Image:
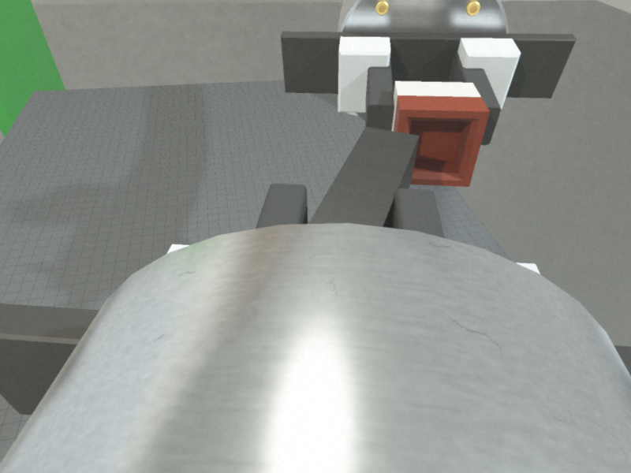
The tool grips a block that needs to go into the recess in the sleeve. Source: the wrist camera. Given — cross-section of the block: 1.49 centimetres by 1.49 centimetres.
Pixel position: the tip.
(389, 154)

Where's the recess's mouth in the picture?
(436, 150)

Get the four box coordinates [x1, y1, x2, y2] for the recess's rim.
[404, 122, 472, 176]

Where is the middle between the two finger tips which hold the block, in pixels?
(349, 211)

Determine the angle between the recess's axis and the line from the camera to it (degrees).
29

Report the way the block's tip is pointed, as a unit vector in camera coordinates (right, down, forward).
[0.37, -0.67, 0.64]

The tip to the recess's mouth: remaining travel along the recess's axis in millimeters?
8.7 mm

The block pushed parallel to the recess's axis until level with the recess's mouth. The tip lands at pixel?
(388, 140)

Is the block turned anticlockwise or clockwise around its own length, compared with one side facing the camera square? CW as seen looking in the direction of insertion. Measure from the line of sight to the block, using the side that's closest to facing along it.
anticlockwise

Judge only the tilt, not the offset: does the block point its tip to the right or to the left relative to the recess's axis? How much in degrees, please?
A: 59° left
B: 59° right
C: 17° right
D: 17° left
C

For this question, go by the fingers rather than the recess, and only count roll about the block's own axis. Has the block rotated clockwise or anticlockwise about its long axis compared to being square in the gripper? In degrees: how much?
1° anticlockwise

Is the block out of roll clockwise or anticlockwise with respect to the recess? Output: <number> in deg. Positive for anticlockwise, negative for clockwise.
0

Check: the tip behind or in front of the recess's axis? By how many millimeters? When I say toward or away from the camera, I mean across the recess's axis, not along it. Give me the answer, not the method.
7.2 mm in front

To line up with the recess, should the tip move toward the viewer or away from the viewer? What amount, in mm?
7.2 mm away

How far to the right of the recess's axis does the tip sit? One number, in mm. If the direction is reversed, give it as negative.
-13.4

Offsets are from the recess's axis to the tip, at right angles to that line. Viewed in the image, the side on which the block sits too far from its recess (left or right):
Left
